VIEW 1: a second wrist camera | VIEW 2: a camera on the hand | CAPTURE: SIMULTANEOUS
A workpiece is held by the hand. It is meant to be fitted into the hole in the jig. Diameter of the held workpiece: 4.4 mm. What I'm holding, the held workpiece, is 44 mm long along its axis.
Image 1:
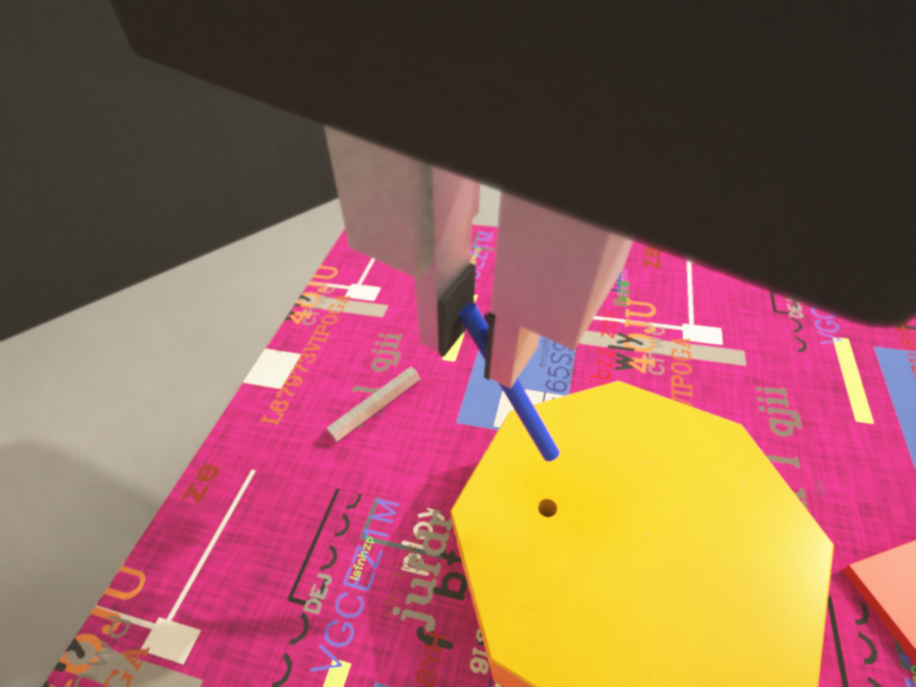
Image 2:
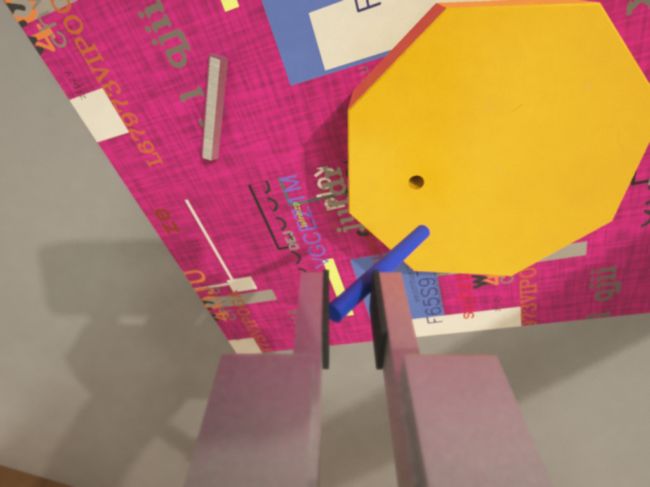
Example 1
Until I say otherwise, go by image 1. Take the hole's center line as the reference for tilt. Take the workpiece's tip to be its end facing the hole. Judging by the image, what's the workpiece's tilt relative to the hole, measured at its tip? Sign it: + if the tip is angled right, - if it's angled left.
27°
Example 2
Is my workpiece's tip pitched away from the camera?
No.
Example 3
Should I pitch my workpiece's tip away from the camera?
Yes.
